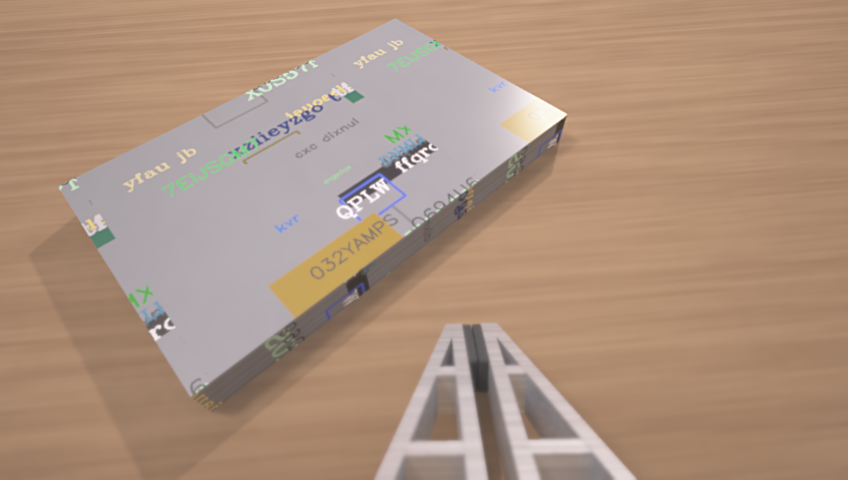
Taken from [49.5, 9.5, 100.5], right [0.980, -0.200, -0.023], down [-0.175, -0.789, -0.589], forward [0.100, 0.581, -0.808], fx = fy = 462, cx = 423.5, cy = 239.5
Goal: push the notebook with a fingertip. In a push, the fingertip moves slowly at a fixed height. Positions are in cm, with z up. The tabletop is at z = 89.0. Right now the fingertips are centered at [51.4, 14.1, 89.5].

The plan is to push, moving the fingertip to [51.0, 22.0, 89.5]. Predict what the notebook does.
It slides, and turns counterclockwise by about 25° (seen from above).

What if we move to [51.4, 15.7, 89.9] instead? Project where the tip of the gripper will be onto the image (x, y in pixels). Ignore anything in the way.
[457, 280]

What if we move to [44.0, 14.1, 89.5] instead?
[170, 399]

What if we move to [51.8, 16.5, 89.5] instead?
[463, 260]
